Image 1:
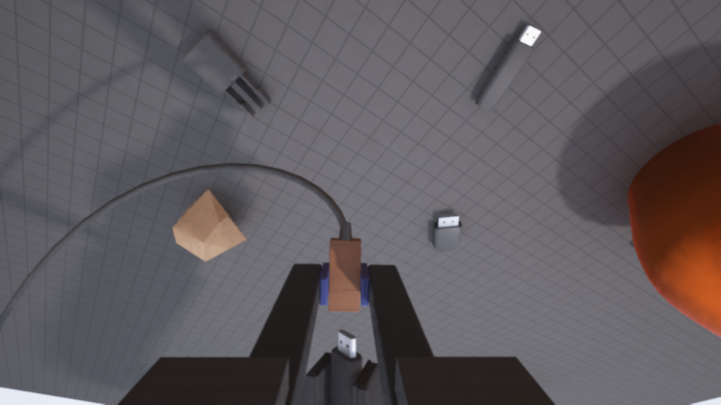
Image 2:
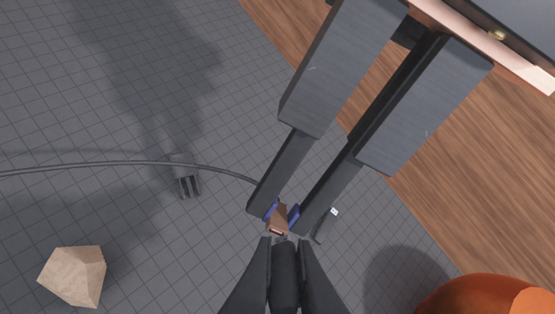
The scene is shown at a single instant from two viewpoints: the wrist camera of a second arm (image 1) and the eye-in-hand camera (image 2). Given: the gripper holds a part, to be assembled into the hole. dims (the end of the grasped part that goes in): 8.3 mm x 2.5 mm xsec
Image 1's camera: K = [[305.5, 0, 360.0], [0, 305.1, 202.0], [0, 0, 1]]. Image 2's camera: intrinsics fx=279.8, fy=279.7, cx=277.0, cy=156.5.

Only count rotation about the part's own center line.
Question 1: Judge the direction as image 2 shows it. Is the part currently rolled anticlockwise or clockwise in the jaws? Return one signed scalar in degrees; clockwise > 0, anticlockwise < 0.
-28.1
